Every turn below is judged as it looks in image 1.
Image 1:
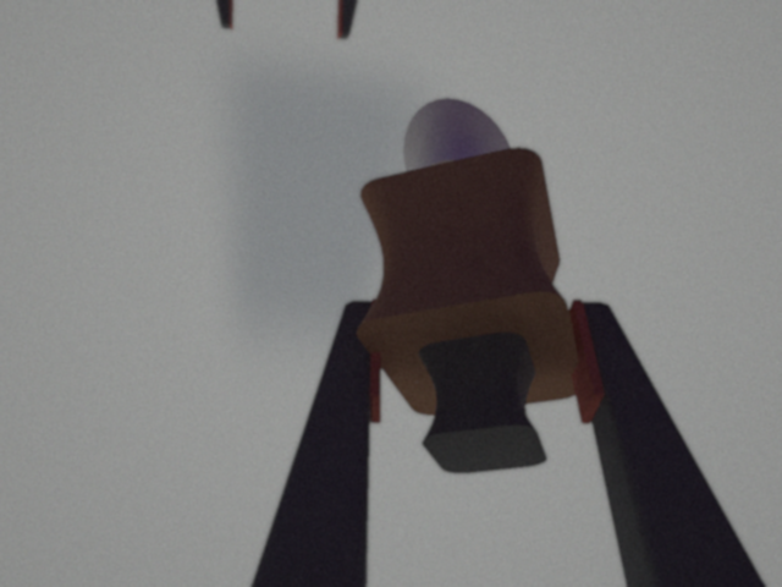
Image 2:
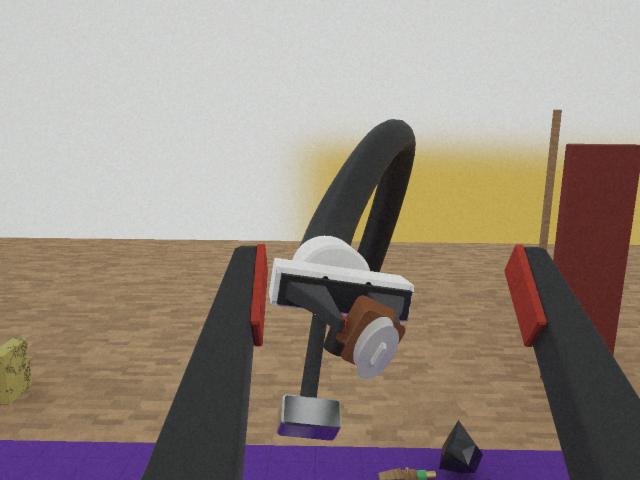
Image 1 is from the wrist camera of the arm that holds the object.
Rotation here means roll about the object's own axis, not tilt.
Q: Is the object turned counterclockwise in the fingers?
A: Yes
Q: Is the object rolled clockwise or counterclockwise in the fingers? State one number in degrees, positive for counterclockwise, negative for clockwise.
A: 18
